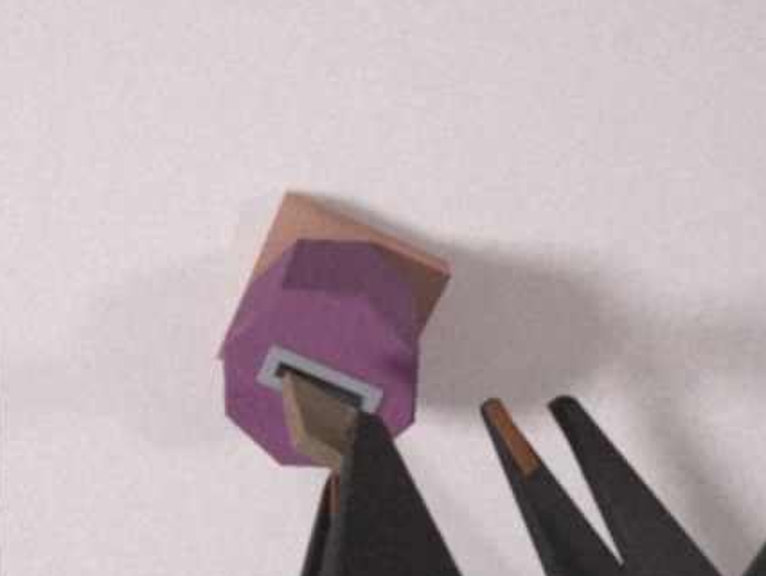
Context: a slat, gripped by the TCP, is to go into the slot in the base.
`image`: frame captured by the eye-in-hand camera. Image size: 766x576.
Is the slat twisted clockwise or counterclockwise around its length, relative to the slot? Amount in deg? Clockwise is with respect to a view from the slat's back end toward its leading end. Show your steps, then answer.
Across its leading end, its midline runs from [321, 409] to [330, 396]
Matched to the slot, that would run from [323, 410] to [329, 396]
So it's rolled about 10° clockwise
So: clockwise, 10°
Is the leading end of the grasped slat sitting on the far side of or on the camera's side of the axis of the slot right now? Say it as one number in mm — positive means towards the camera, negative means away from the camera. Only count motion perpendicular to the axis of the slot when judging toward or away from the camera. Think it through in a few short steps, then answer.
Leading end at [326, 403], slot at [320, 386]
Gap along the axis ≈ 18.8 mm
Pushed straight in, it lands at [330, 371]
Its miss has a component of 16.7 px towards the camera
Scale that way ≈ 3.46 px/mm
Offset = 16.7 / 3.46 = 4.8 mm
So: 4.8
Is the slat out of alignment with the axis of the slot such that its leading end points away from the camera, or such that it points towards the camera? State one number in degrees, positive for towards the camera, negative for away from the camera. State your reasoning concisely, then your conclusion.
If it were straight, the slat would be seen about 27° from end-on
It's seen about 15° from end-on
Its back end leans 27 - 15 = 12° towards the camera, so its leading end points away from the camera
So: -12
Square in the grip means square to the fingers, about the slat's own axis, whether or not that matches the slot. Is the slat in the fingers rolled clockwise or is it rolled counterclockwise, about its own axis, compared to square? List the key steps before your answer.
Across its leading end, its midline runs from [321, 409] to [330, 396]
Square in the fingers, that would run from [323, 410] to [328, 395]
So it's rolled about 14° clockwise
So: clockwise
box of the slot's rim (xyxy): [273, 360, 368, 412]
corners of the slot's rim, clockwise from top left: [280, 360], [368, 397], [360, 412], [273, 375]
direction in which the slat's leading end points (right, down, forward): [-0.13, -0.17, 0.98]
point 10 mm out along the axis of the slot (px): [318, 403]
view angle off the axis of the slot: 25°
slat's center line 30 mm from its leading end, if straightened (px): [317, 467]
